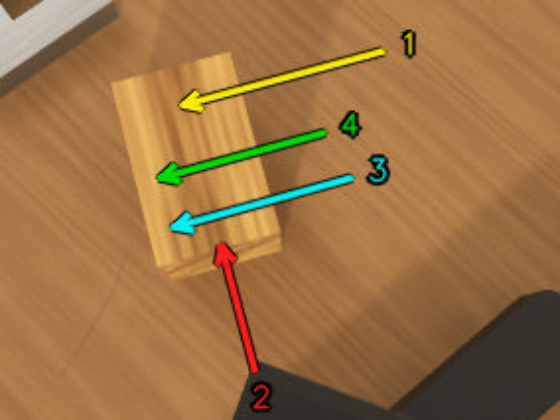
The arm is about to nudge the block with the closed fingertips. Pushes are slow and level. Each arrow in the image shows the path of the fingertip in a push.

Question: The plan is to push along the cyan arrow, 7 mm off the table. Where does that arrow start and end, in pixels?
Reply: From (350, 178) to (174, 227)

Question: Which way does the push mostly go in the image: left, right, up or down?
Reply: left

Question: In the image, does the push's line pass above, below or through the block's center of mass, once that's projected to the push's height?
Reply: Below it

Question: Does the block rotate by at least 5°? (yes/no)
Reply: yes
